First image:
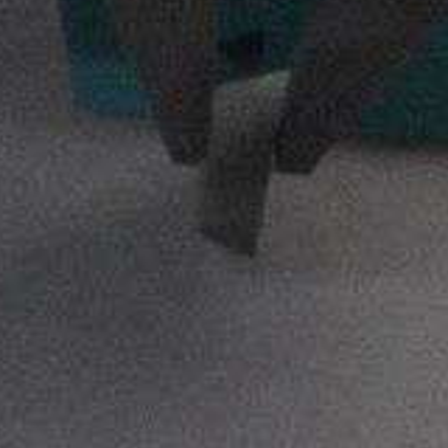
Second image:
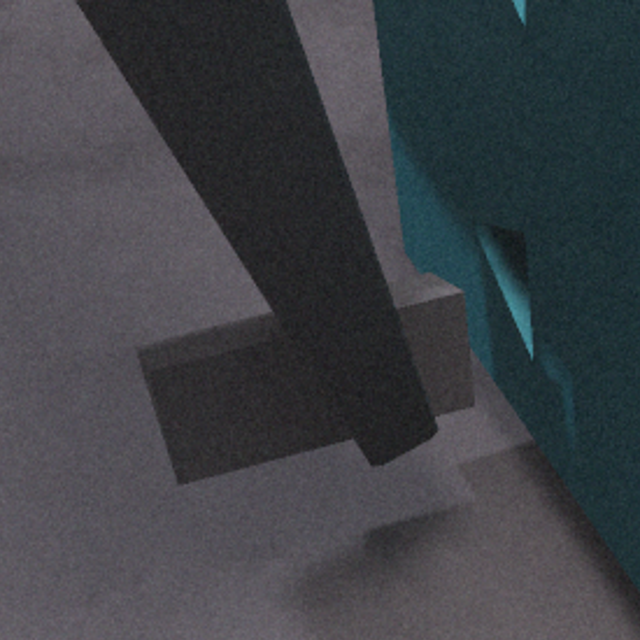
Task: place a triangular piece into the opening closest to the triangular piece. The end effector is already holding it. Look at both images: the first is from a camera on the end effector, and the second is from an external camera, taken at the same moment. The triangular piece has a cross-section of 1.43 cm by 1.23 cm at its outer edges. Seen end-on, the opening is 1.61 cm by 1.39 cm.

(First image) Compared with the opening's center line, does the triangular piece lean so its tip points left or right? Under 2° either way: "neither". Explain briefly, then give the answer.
Tip at (261, 93)
20 mm back along its center line: (242, 189)
If it were straight, that would be at (254, 190)
The difference has a component of 11.7 px left
At about 5.86 px/mm, that's 11.7 / 5.86 = 2.0 mm
Its back end leans asin(2.0 / 20) = 6° that way, so its tip points right
Answer: right
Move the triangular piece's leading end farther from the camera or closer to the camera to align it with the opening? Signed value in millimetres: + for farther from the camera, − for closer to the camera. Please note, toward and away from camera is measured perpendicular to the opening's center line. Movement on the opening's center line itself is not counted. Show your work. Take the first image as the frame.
The first image: tip at (261, 93), opening at (236, 56)
The second image: tip at (456, 323), opening at (509, 272)
Let g be the gap along the axis, d the offset away from the first image's camera, and s the offset to the right in the first image
s ≈ 5.0 mm
In the first image it looks 5.9 mm out along the axis: 0.78 g + 0.63 d - 0.01 s = 5.9
In the second image it looks 3.0 mm across the axis (down is positive): 0.77 d + 0.64 s = 3.0
Solving: g = 7.8 mm, d = -0.3 mm
Answer: 0.3
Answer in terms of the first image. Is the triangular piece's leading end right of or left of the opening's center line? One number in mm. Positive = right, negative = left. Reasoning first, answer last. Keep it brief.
Tip at (261, 93), opening at (236, 56)
Gap along the axis ≈ 7.9 mm
Pushed straight in, it lands at (263, 56)
Its miss has a component of 27.6 px right
Scale that way ≈ 5.53 px/mm
Offset = 27.6 / 5.53 = 5.0 mm
Answer: 5.0
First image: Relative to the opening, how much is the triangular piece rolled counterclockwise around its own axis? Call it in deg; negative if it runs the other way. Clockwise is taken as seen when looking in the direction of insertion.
0
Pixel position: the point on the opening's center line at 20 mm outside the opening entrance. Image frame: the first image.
(228, 150)
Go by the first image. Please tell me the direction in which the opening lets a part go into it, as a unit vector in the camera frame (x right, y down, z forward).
[0.09, -0.93, 0.34]
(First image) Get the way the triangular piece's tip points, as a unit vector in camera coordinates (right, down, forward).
[0.19, -0.92, 0.34]
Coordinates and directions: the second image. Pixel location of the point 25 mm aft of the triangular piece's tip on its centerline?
(199, 389)
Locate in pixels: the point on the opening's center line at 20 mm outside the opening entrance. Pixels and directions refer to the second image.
(319, 335)
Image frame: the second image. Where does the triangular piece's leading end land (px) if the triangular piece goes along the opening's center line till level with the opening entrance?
(530, 298)
